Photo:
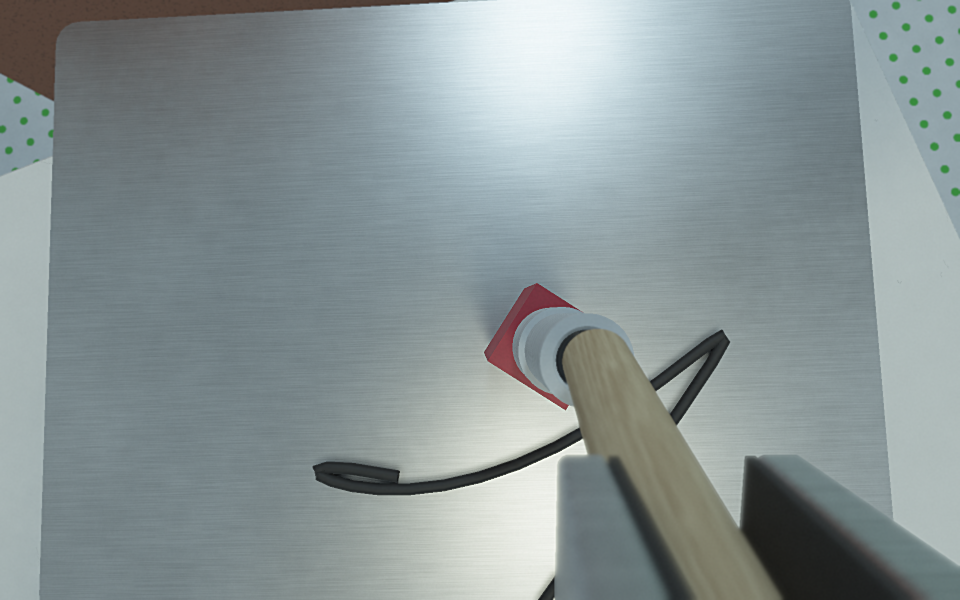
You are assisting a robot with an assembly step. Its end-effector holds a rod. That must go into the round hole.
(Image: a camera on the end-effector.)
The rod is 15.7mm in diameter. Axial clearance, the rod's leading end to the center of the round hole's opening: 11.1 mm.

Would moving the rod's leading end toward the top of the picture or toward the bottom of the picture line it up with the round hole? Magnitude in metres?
0.0011 m down
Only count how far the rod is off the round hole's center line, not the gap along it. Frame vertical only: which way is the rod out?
Toward the top
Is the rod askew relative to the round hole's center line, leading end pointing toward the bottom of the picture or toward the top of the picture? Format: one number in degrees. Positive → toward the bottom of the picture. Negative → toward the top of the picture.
-19
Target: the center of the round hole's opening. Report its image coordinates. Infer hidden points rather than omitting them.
(587, 361)
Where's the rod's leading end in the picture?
(596, 360)
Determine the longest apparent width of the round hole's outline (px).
63
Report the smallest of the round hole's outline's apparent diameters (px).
62
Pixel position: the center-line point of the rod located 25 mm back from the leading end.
(619, 414)
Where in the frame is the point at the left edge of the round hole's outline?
(556, 361)
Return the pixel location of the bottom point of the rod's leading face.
(594, 391)
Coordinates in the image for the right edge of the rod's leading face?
(630, 361)
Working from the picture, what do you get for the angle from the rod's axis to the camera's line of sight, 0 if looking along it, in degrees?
26
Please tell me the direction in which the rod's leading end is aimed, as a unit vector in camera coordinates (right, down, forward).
[0.01, -0.30, 0.95]
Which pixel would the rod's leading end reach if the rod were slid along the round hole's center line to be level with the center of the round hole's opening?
(585, 356)
